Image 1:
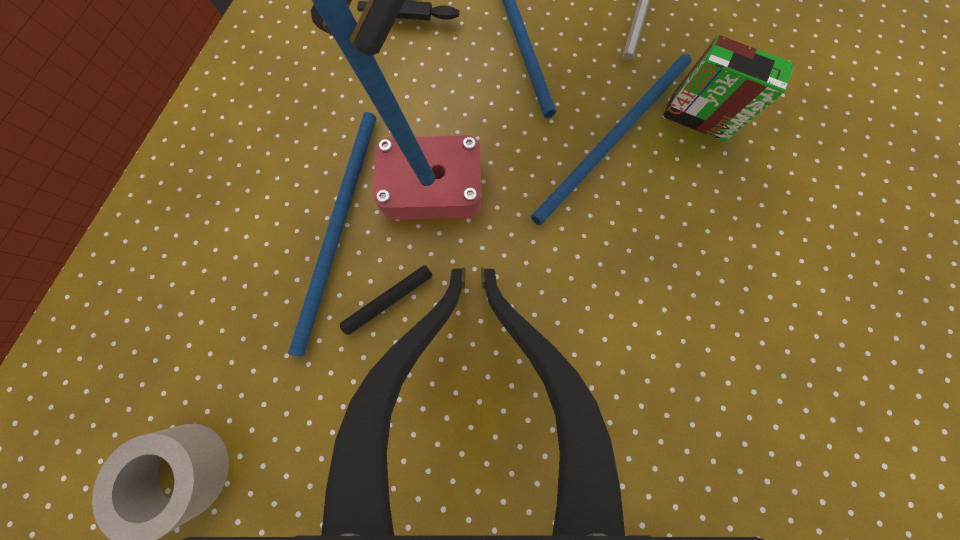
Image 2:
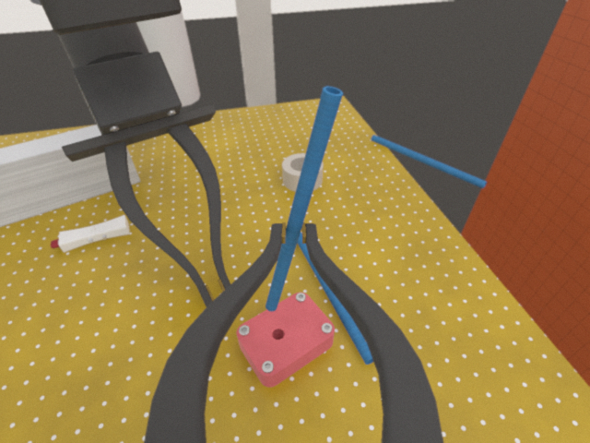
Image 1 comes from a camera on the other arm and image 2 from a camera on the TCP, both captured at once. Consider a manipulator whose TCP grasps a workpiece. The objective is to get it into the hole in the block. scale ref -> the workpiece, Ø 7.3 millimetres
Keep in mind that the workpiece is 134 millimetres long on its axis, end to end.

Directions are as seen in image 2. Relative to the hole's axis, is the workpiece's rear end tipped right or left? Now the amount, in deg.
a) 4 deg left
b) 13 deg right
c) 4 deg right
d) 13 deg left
b
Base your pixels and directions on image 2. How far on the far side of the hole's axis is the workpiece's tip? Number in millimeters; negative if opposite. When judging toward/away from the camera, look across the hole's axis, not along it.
11.4
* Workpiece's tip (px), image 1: (427, 179)
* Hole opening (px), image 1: (437, 171)
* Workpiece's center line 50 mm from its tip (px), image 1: (376, 85)
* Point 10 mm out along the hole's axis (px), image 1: (435, 160)
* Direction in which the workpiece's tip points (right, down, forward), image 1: [0.20, 0.32, 0.93]
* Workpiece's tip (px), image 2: (271, 306)
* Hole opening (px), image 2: (278, 333)
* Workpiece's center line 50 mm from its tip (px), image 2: (286, 252)
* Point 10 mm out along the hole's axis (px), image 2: (277, 325)
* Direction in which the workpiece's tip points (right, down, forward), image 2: [-0.20, 0.71, 0.68]
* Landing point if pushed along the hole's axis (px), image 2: (272, 318)
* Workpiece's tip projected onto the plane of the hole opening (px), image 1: (431, 192)
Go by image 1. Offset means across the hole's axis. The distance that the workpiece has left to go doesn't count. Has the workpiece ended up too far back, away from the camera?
No
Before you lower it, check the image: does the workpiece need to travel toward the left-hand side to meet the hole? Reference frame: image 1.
No
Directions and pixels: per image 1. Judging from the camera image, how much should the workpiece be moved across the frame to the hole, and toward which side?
5.5 mm toward the right
